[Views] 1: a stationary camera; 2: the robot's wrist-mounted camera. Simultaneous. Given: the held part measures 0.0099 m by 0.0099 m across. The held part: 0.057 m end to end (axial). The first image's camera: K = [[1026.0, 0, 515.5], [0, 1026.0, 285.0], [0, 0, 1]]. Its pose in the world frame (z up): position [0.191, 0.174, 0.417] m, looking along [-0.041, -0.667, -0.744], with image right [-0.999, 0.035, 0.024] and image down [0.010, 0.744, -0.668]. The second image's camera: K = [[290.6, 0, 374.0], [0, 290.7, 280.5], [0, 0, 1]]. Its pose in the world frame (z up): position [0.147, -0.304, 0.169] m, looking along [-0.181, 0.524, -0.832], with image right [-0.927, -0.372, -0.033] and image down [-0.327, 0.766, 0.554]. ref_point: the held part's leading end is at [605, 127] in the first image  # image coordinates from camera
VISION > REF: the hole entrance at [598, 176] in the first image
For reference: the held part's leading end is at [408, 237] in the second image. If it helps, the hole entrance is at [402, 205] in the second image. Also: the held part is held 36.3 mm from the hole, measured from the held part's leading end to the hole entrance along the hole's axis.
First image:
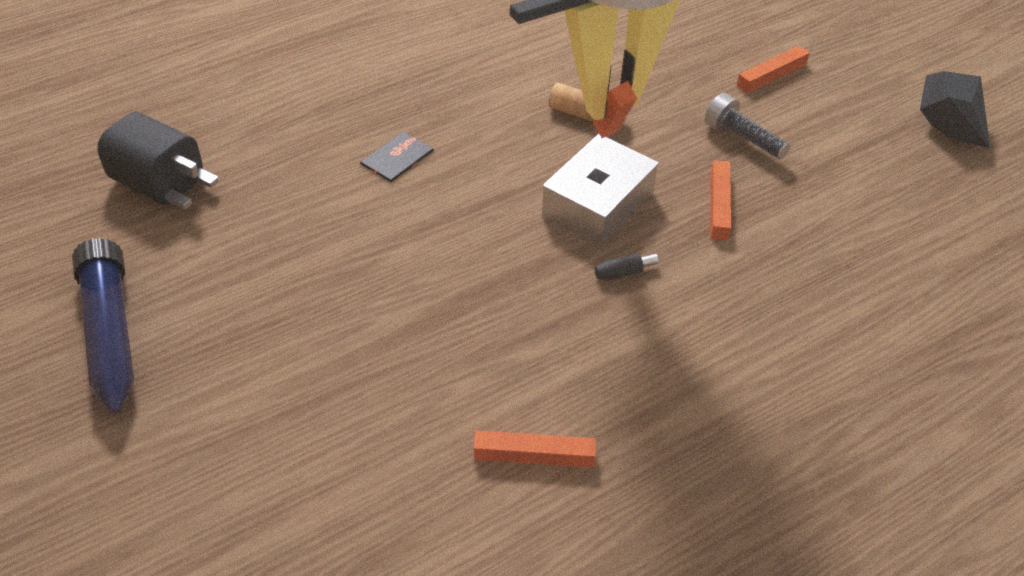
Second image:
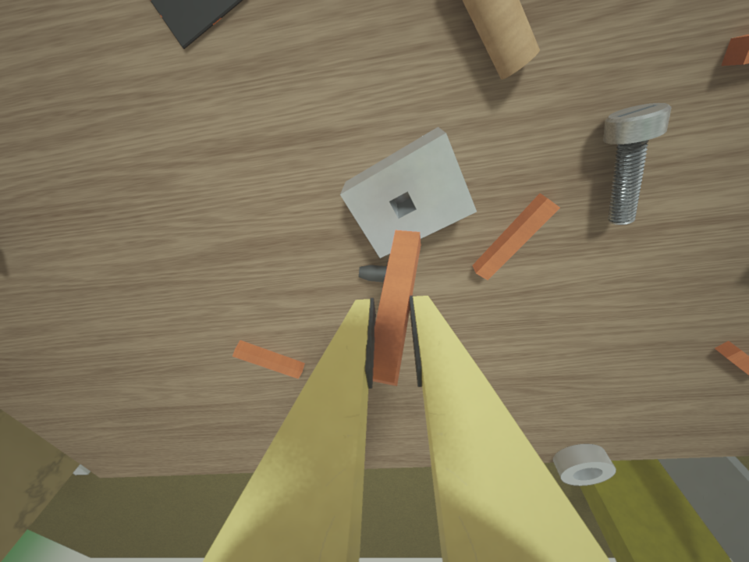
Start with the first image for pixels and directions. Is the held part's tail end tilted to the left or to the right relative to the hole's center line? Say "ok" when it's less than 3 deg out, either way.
Right
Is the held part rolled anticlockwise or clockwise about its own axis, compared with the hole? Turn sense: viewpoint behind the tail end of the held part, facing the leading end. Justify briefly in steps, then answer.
Across its leading end, its midline runs from [600, 119] to [609, 135]
Matched to the hole, that would run from [598, 121] to [612, 132]
So it's rolled about 24° clockwise
Answer: Clockwise
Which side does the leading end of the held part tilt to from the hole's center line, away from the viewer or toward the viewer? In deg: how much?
Away, 34 deg
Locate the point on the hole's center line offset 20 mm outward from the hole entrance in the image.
[600, 149]
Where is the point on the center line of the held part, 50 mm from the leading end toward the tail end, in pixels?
[621, 98]
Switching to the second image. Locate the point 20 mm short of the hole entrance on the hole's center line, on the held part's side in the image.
[405, 220]
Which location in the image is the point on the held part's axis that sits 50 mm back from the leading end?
[385, 361]
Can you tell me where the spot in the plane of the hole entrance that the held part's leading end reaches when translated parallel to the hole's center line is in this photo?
[403, 207]
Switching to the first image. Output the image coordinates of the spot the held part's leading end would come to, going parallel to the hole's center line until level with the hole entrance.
[599, 177]
